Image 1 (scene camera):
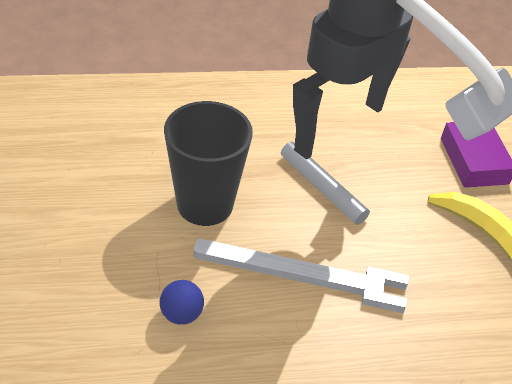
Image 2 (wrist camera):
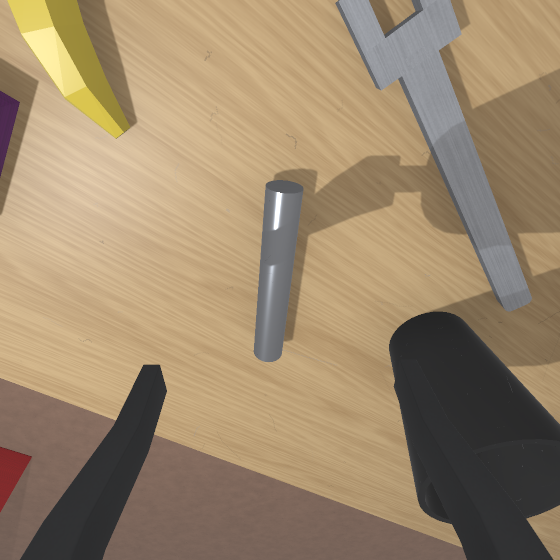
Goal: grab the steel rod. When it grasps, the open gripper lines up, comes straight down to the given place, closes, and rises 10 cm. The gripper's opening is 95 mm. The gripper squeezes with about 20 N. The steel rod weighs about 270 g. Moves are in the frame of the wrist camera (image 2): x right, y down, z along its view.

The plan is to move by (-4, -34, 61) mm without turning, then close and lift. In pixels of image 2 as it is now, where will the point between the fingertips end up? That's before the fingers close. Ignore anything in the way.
(272, 289)

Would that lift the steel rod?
No

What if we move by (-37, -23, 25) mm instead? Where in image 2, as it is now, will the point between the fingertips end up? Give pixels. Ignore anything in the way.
(202, 315)

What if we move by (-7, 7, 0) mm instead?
(263, 392)

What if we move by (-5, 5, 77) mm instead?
(272, 351)

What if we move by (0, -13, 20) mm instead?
(280, 335)
